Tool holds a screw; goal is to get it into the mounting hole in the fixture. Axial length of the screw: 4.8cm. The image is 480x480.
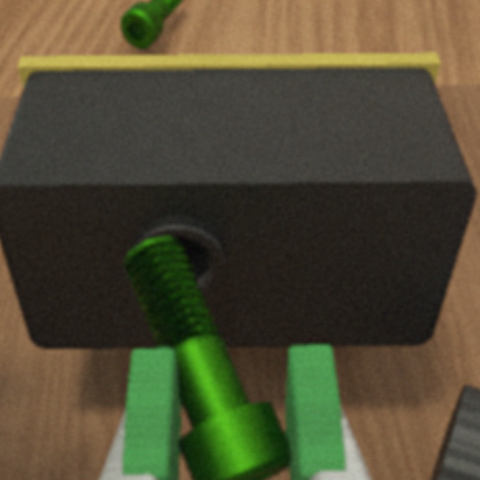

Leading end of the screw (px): [151, 253]
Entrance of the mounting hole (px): [178, 265]
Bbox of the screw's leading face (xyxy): [123, 235, 179, 269]
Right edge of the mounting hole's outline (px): [209, 267]
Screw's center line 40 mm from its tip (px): [232, 443]
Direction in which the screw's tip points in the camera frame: [-0.39, -0.89, 0.25]
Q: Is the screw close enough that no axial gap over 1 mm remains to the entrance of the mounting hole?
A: No
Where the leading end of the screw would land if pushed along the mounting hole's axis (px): [154, 217]
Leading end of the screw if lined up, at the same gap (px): [177, 300]
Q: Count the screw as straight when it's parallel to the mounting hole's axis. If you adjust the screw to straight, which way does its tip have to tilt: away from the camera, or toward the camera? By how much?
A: Away from the camera, 22 degrees
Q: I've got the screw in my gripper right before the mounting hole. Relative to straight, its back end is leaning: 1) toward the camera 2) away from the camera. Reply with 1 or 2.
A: 2
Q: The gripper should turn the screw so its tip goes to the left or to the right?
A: So the tip goes to the right.
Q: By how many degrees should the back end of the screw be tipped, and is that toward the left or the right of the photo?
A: 25°, toward the left.
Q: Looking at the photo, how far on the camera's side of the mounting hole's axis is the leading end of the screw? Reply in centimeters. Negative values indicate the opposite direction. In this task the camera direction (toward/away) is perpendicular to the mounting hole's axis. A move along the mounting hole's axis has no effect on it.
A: 1.19
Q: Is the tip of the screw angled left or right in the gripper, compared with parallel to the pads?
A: Left
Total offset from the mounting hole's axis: 1.31 cm
